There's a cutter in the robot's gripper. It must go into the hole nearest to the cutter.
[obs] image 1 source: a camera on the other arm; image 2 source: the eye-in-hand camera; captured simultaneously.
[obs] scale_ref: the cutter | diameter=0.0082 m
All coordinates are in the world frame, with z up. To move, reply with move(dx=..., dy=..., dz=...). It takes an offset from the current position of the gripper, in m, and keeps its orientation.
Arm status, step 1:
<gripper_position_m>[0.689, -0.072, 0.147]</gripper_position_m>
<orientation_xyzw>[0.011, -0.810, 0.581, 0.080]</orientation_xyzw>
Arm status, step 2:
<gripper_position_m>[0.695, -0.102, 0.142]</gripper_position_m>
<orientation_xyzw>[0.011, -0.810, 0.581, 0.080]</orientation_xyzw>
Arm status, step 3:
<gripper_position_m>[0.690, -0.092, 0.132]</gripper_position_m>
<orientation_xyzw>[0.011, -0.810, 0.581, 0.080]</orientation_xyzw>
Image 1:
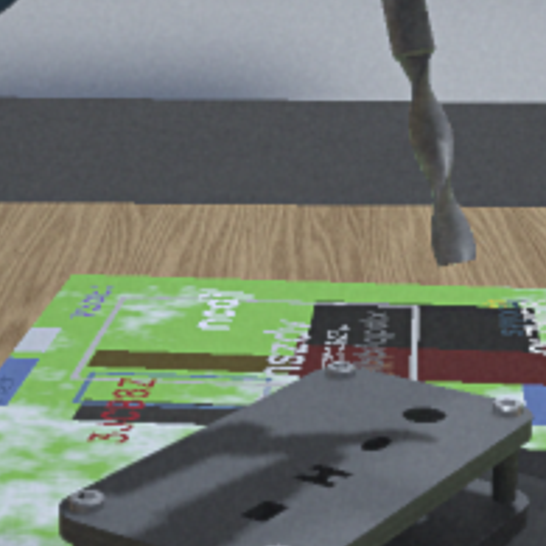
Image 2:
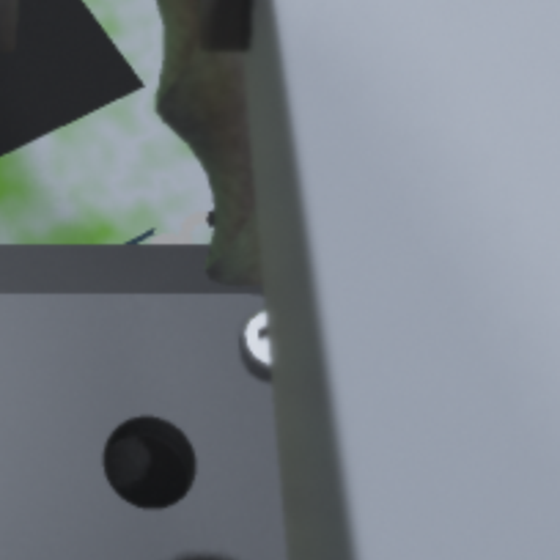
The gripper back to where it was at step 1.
move(dx=-0.001, dy=0.020, dz=0.015)
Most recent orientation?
[0.011, -0.810, 0.581, 0.080]
